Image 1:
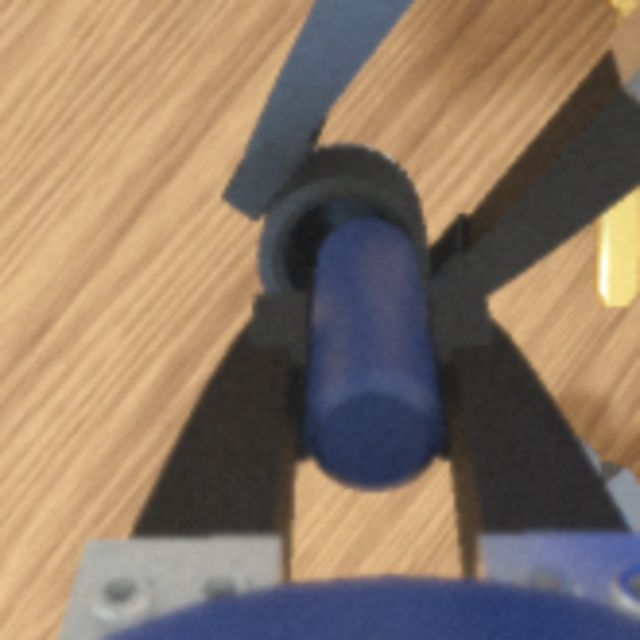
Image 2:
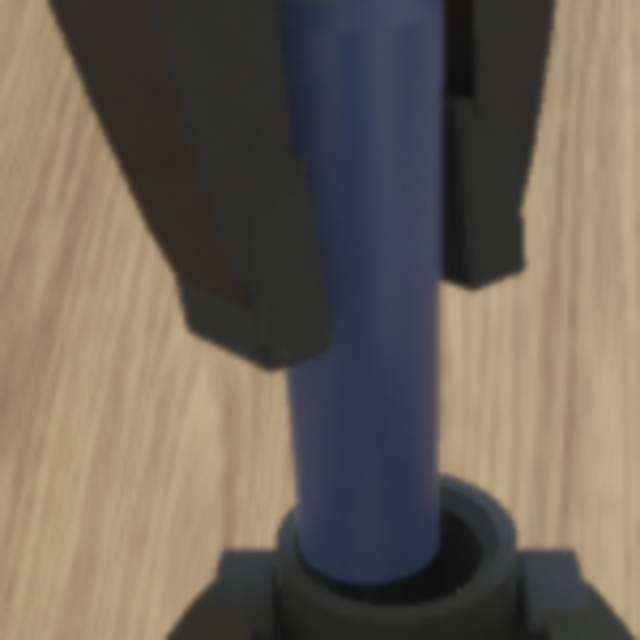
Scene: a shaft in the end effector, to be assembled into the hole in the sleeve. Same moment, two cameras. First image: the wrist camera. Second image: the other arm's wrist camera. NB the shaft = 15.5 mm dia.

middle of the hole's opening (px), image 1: (343, 261)
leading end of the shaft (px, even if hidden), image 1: (366, 262)
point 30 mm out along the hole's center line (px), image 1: (342, 336)
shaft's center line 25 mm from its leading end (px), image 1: (369, 322)
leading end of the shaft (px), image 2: (370, 550)
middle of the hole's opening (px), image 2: (396, 539)
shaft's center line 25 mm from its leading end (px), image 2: (361, 351)
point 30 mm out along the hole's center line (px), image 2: (390, 295)
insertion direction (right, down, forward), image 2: [0.03, 0.75, 0.66]
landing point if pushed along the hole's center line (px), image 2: (370, 551)
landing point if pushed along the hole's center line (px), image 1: (366, 262)
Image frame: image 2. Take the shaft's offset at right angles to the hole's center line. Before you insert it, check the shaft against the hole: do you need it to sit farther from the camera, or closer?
Farther
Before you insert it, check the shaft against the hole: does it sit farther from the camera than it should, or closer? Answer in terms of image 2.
Closer
